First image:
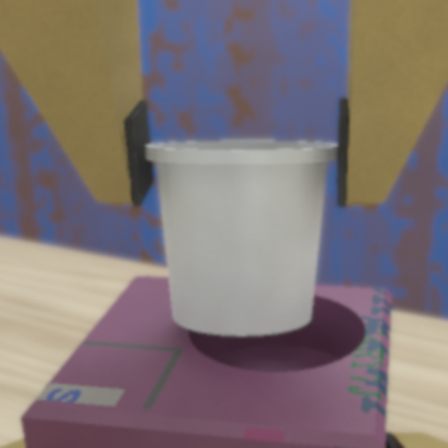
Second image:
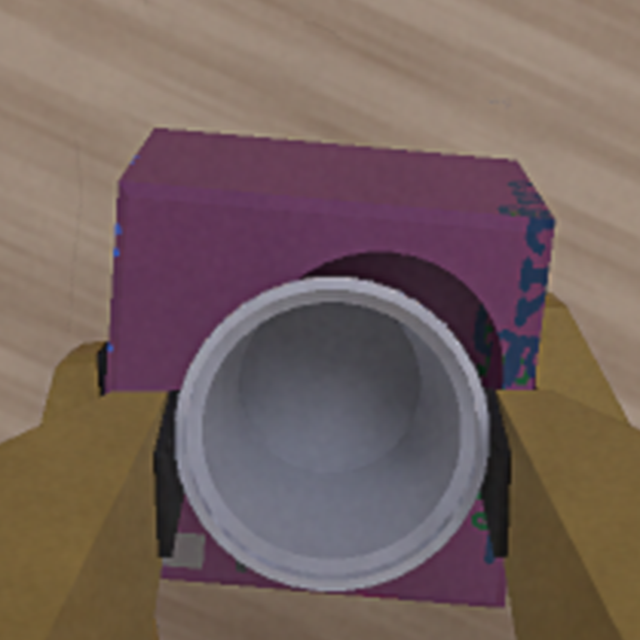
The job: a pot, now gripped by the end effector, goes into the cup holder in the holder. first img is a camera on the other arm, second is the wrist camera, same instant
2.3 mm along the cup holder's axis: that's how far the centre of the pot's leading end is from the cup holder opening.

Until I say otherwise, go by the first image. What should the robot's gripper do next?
Tilt the pot's tail end 11° towards the camera, pivoting on its leading end. Move the pot 6 mm right. Then guide it straight in.
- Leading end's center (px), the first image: [241, 315]
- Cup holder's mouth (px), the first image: [276, 327]
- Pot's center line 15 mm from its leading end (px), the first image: [241, 227]
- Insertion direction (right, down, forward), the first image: [0.03, 0.91, 0.42]
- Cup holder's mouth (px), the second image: [378, 371]
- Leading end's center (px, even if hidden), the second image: [329, 381]
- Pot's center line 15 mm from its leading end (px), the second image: [330, 407]
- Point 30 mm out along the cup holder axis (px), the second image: [389, 481]
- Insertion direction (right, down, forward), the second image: [0.01, -0.21, 0.98]
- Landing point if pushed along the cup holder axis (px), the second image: [329, 374]
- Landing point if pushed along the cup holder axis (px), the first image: [242, 327]
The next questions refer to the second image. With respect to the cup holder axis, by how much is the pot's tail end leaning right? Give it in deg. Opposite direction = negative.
+1
